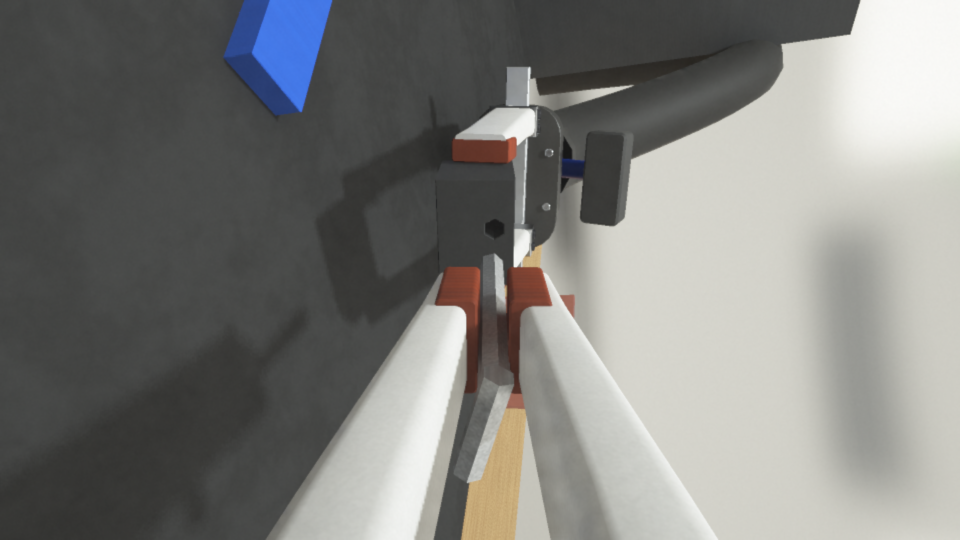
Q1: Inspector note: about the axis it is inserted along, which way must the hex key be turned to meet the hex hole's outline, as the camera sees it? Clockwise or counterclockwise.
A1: counterclockwise
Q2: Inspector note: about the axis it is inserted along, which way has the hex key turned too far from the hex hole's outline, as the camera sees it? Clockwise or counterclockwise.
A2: clockwise
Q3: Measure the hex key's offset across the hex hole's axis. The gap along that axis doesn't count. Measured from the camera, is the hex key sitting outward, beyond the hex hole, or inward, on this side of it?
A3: Outward
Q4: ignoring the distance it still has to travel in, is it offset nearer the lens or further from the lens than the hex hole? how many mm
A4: further from the lens, 3 mm
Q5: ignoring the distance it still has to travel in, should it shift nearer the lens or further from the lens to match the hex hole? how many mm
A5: nearer the lens, 3 mm
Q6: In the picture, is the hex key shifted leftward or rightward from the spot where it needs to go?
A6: It's shifted leftward.
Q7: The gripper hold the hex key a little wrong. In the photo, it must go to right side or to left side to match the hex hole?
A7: Right side
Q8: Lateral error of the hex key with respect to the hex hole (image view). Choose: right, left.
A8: Left
